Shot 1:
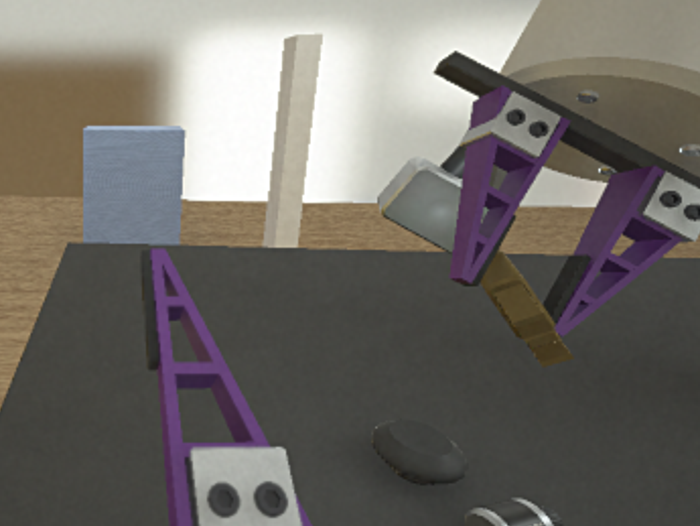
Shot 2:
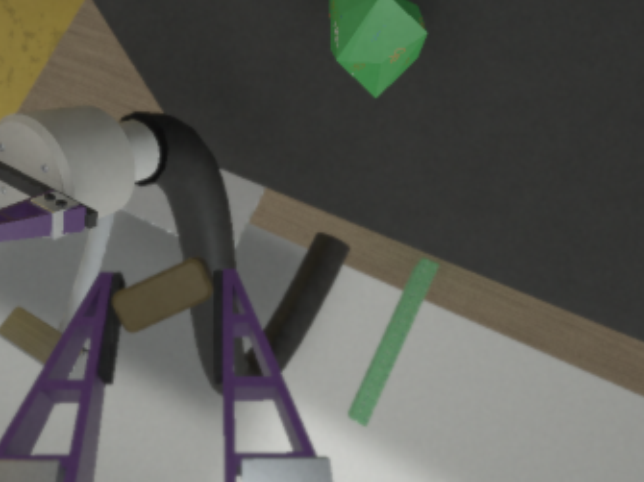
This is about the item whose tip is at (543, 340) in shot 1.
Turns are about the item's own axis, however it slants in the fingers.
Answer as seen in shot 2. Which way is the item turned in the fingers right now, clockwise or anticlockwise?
anticlockwise

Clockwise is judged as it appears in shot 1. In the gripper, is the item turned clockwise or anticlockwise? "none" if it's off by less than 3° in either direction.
clockwise

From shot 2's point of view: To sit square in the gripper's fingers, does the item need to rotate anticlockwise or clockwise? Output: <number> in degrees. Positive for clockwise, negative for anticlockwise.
23.5

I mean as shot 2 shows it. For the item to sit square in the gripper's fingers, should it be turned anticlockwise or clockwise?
clockwise
